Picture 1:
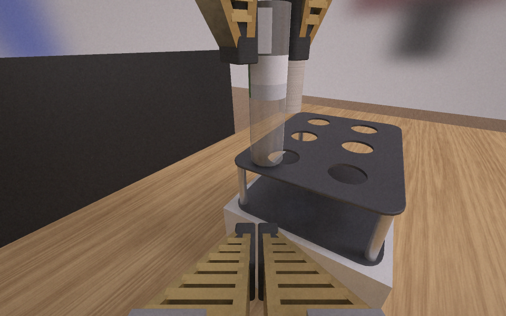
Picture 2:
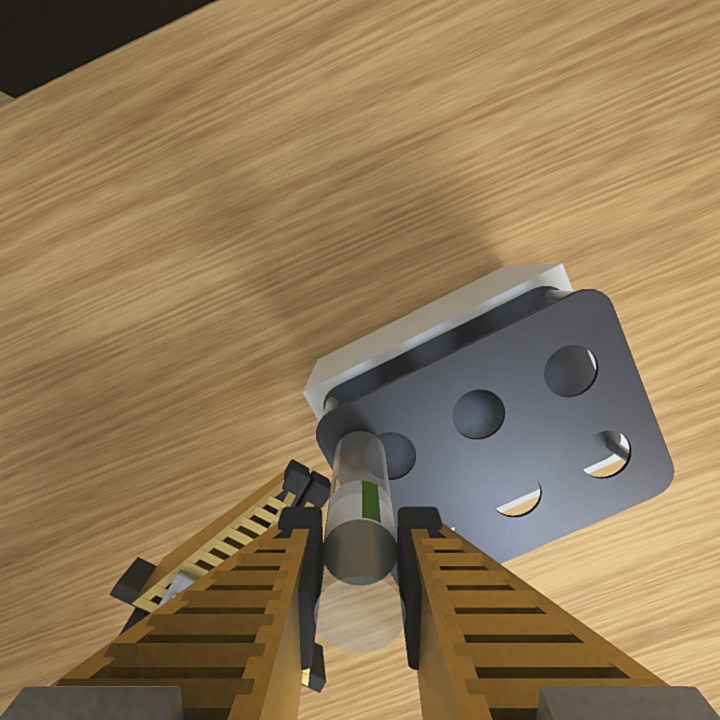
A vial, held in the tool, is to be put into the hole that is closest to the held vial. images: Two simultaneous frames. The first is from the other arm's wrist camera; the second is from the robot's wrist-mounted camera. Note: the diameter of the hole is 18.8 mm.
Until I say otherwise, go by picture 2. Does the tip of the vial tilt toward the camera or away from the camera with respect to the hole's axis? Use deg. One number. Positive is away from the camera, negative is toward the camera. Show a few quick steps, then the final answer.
Tip at (359, 453)
50 mm back along its center line: (359, 543)
If it were straight, that would be at (360, 540)
The difference has a component of 2.8 px away from the camera
At about 3.65 px/mm, that's 2.8 / 3.65 = 0.8 mm
Its rear end leans asin(0.8 / 50) = 1° that way, so its tip points toward the camera
=> -1
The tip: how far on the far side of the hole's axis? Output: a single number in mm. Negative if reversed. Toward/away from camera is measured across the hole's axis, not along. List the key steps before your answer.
Picture 2: tip at (359, 453), hole at (390, 456)
Picture 1: tip at (266, 159), hole at (283, 156)
Let g be the gap along the axis, d the offset away from picture 2's camera, and s the offset to the right in picture 2
s ≈ -10.8 mm
In picture 2 it looks -2.9 mm out along the axis: 0.43 g + 0.9 d + 0.07 s = -2.9
In picture 1 it looks -2.3 mm out along the axis: 0.87 g - 0.34 d + 0.34 s = -2.3
Solving: g = 0.5 mm, d = -2.6 mm
=> -2.6
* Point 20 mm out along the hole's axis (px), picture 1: (285, 124)
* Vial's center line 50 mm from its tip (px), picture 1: (267, 63)
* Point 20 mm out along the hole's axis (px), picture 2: (395, 483)
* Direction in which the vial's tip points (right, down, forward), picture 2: [0.00, -0.22, 0.98]
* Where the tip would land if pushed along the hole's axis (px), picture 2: (359, 452)
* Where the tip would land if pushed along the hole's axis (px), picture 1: (266, 160)
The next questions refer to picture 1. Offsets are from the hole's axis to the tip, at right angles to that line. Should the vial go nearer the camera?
No
